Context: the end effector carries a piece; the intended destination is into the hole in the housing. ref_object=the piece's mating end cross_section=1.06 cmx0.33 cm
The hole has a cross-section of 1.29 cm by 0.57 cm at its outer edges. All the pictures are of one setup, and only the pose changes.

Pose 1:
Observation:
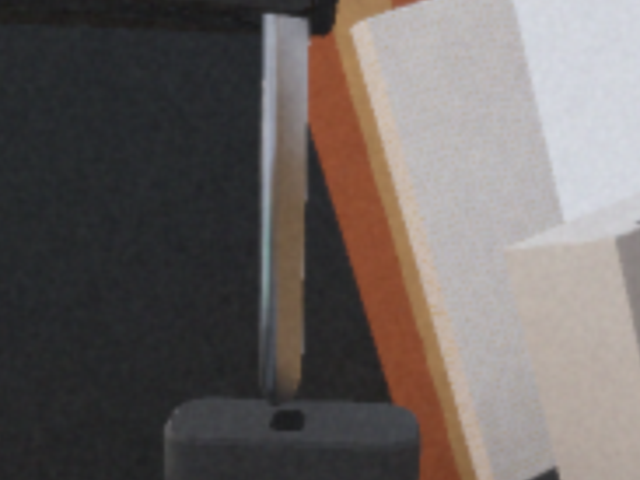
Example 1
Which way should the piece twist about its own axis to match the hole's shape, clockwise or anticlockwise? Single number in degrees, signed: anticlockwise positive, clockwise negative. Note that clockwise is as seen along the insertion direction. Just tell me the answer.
+27
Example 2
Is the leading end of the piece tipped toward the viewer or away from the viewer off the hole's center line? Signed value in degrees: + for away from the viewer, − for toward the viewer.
0
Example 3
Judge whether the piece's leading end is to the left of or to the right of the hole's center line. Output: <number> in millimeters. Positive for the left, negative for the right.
+1.4
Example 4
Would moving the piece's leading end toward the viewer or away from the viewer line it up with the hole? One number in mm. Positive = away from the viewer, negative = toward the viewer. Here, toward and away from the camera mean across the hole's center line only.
-2.1
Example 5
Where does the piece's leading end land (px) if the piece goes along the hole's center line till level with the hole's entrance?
(280, 416)

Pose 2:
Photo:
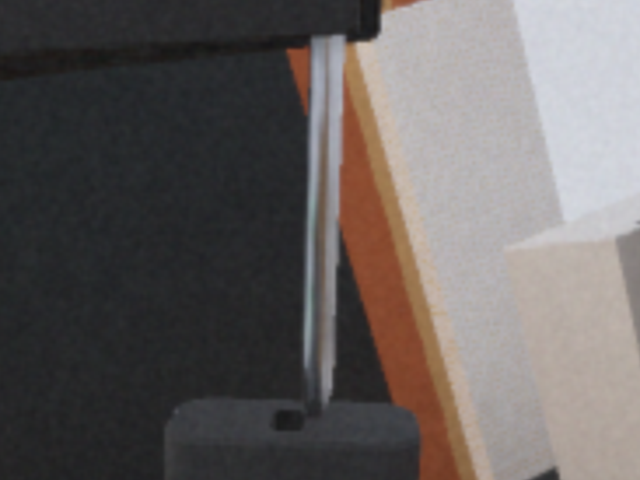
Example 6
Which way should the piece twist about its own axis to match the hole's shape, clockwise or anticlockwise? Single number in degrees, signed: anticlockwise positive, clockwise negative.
+13
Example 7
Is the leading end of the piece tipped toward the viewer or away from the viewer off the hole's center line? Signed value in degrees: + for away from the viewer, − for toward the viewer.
0
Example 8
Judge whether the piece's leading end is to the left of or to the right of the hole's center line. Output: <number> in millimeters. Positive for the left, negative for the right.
-4.7
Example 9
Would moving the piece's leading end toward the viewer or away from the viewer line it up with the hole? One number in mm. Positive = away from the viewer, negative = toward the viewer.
+0.1
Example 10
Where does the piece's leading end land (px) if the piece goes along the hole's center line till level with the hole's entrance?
(316, 420)

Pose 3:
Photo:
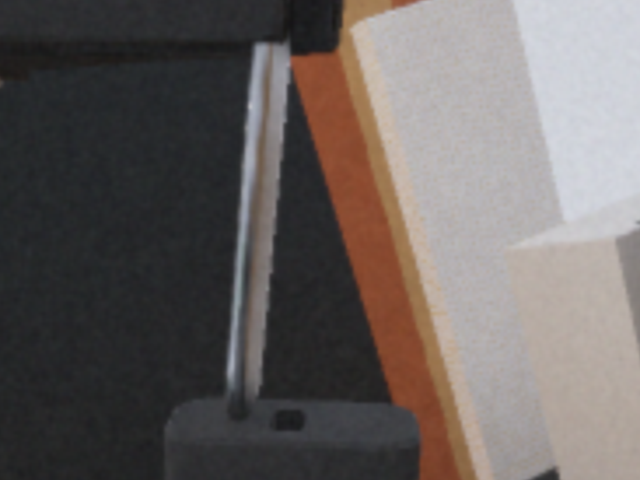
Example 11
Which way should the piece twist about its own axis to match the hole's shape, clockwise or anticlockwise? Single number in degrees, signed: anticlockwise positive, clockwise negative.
+15
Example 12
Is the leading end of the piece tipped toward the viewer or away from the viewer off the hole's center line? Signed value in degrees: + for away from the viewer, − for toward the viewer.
0
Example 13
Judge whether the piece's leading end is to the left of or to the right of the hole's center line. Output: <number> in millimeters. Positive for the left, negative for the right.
+8.1
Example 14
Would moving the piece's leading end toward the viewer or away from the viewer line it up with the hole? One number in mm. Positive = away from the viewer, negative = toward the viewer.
-0.8
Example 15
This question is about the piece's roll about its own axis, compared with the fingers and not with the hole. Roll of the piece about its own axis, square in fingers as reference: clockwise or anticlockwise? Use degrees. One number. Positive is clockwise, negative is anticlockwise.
-17
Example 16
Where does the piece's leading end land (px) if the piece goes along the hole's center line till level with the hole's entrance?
(240, 418)
